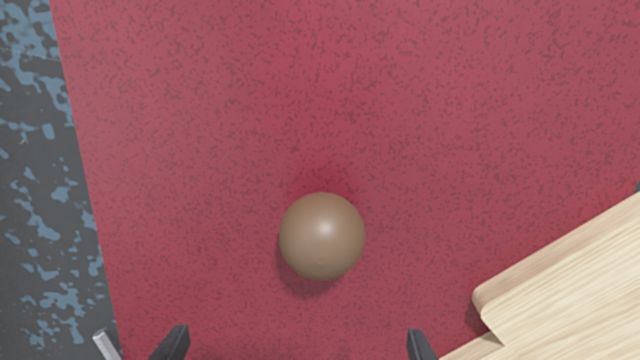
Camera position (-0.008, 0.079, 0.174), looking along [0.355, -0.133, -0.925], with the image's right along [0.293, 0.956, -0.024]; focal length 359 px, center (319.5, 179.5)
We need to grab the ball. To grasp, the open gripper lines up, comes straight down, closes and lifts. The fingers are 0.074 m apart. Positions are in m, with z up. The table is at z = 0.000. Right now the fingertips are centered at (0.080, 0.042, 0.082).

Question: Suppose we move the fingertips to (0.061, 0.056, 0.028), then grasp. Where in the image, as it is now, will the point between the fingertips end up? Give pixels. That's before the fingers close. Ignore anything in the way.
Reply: (323, 205)

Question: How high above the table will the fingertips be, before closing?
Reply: 0.028 m

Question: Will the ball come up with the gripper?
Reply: No
